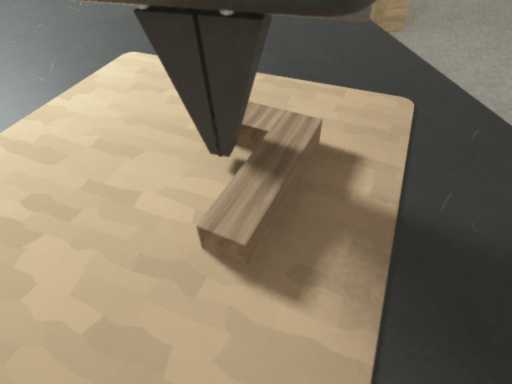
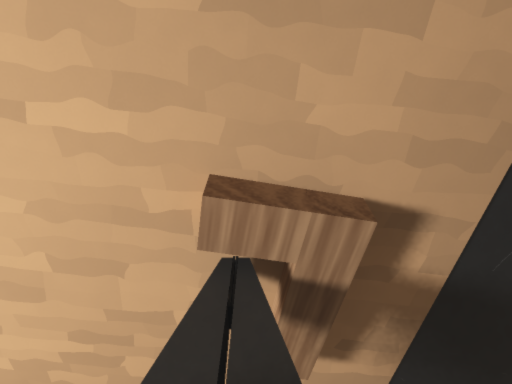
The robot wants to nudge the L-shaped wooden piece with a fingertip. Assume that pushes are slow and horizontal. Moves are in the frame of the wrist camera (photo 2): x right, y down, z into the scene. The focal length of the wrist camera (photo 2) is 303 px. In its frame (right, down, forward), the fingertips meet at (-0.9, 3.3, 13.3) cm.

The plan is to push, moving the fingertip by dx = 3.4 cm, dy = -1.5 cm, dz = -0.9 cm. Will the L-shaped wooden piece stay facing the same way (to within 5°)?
No.

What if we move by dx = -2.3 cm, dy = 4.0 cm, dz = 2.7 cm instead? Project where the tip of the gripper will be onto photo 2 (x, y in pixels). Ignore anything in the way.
(196, 329)

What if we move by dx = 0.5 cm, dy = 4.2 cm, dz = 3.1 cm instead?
(248, 330)

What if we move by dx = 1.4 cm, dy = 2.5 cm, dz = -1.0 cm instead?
(268, 335)

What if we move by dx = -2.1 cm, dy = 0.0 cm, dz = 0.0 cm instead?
(189, 266)

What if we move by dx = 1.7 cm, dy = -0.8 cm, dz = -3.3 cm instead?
(280, 267)

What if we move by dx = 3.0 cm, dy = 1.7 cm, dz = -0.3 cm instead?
(305, 306)
